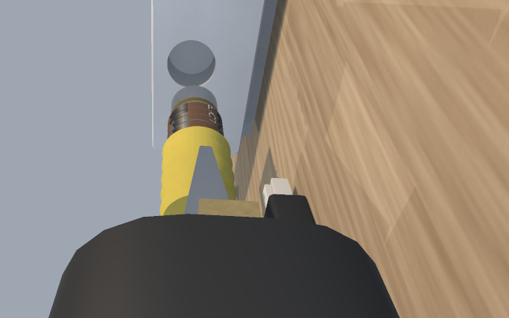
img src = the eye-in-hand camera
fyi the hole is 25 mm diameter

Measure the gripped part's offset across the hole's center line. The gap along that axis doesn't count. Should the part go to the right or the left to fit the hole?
It should go to the left.

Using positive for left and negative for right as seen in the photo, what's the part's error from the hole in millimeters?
-1 mm

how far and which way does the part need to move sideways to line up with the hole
1 mm left

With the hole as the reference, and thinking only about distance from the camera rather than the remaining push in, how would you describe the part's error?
Further from the camera than the target

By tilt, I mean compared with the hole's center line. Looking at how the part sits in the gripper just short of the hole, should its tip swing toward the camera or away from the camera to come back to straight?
Its tip should swing 4° away from the camera.

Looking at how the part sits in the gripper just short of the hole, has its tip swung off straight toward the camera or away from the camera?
Its tip has swung 4° toward the camera.

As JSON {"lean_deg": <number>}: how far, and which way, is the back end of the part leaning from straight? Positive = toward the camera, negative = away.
{"lean_deg": -4}
